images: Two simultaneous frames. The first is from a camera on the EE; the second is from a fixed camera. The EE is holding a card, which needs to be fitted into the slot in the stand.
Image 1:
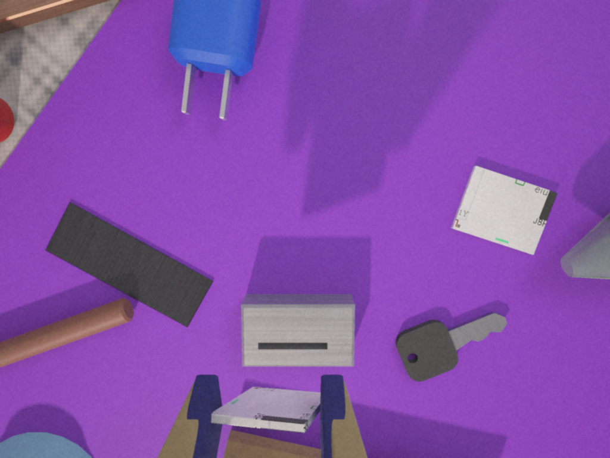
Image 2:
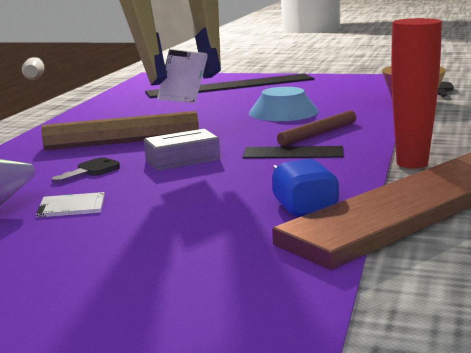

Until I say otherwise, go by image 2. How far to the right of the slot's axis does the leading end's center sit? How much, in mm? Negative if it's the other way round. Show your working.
Leading end at (176, 100), slot at (182, 135)
Gap along the axis ≈ 20.0 mm
Pushed straight in, it lands at (178, 132)
Its miss has a component of 3.0 px left
Scale that way ≈ 1.65 px/mm
Offset = 3.0 / 1.65 = 1.8 mm
Answer: -1.8
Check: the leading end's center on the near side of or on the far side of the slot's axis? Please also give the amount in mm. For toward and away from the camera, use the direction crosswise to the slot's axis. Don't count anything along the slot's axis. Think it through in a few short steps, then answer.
Image 2: leading end at (176, 100), slot at (182, 135)
Image 1: leading end at (289, 393), slot at (292, 346)
Let g be the gap along the axis, d the offset away from image 2's camera, and s the offset to the right in image 2
s ≈ -1.8 mm
In image 2 it looks 21.1 mm out along the axis: 0.96 g + 0.27 d = 21.1
In image 1 it looks 14.1 mm out along the axis: 0.38 g + 0.9 d - 0.22 s = 14.1
Solving: g = 20.1 mm, d = 6.7 mm
Answer: 6.7 mm to the far side
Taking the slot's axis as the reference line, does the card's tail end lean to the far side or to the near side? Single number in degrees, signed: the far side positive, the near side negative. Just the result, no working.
-11
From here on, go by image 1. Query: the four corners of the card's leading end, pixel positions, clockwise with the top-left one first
(253, 386), (328, 393), (328, 400), (252, 393)
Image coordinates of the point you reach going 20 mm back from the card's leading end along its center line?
(270, 410)
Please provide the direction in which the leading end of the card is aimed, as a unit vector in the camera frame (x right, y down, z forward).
[0.22, 0.14, 0.96]
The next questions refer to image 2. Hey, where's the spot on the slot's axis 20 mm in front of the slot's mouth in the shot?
(179, 103)
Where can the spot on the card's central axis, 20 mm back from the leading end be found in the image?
(184, 70)
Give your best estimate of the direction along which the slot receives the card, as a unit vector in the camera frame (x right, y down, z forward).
[0.05, 0.94, 0.33]
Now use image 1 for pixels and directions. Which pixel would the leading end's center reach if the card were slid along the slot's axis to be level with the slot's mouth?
(291, 365)
